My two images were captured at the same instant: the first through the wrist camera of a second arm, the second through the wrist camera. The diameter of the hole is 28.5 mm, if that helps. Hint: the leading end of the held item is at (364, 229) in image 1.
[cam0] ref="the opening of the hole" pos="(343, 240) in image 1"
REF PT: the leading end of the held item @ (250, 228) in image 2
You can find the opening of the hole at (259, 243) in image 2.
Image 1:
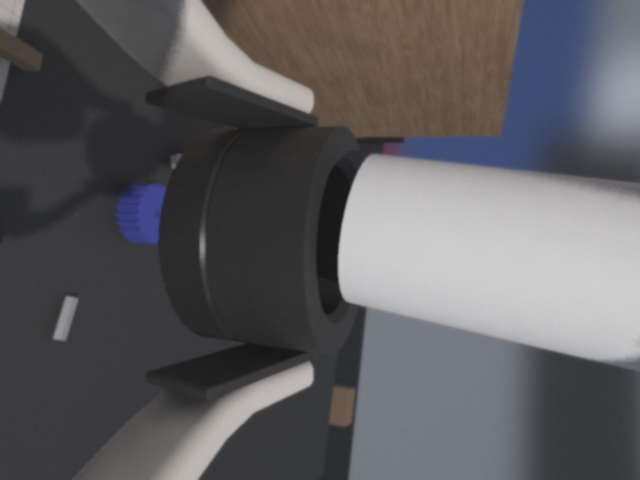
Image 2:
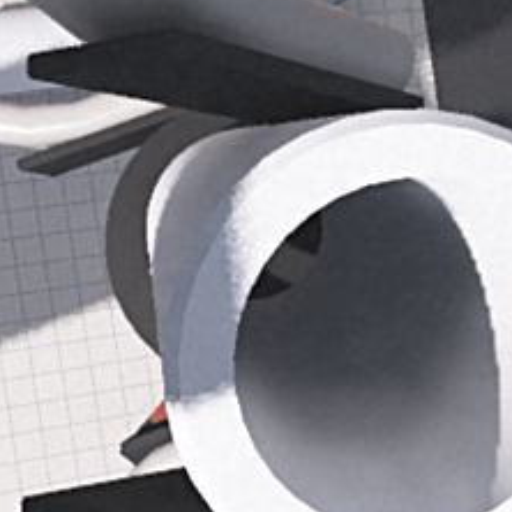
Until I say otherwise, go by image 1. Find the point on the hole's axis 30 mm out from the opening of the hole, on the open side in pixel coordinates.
(512, 250)
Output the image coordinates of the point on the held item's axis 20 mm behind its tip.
(476, 248)
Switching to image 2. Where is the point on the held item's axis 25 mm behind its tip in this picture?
(271, 244)
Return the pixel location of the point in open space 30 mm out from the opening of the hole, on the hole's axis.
(287, 234)
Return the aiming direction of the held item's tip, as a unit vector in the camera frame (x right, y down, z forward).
[-0.26, -0.11, 0.96]
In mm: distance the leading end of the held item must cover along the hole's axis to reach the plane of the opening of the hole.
4 mm
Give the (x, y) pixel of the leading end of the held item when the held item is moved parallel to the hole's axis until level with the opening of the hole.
(247, 229)
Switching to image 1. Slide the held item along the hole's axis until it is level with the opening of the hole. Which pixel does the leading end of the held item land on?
(342, 227)
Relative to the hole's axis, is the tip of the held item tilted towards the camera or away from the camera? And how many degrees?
2.2° away
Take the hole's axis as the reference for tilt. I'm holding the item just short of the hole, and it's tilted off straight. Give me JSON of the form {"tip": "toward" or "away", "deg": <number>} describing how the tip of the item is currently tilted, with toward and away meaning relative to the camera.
{"tip": "away", "deg": 2.2}
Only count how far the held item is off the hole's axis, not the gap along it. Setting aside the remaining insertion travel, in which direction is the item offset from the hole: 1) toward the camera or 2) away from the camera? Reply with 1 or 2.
1
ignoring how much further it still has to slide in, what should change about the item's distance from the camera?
make it farther
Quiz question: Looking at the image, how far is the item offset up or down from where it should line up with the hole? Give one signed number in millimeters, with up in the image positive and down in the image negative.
+2 mm
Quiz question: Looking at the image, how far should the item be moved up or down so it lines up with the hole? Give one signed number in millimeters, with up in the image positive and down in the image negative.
-2 mm
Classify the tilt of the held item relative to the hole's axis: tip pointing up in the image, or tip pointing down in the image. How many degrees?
6.9° up
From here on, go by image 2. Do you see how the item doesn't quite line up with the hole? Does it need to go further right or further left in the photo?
It needs to go further right.
